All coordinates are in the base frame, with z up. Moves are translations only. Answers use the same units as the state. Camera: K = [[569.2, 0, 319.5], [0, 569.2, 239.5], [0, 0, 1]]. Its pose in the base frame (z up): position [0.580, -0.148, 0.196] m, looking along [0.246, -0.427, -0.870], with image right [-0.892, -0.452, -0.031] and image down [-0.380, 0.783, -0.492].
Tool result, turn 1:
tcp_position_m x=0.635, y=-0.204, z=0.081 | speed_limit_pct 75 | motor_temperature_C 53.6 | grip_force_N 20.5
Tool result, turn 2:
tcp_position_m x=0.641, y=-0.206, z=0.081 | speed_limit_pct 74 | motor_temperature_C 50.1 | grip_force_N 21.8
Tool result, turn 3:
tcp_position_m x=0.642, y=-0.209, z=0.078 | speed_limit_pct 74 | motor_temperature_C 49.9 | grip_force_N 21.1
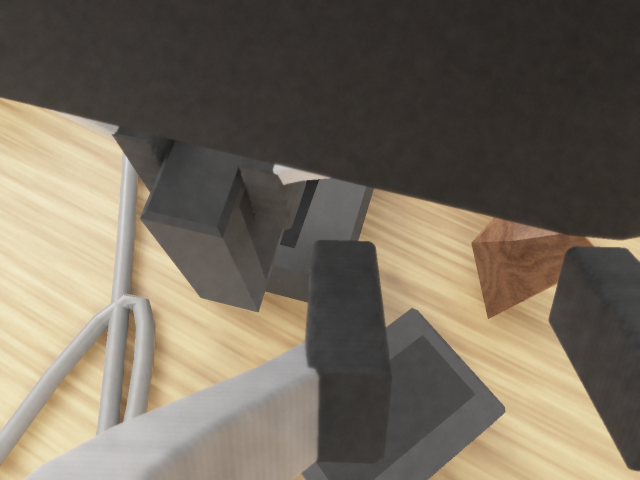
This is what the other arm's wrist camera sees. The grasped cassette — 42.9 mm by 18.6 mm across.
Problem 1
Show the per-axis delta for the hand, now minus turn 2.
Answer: x=0.001, y=-0.003, z=-0.003
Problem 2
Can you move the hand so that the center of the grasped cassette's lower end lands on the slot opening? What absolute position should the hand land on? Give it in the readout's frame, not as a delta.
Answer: x=0.646, y=-0.239, z=0.065
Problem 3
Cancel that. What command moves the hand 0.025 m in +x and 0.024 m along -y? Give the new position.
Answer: x=0.667, y=-0.233, z=0.078
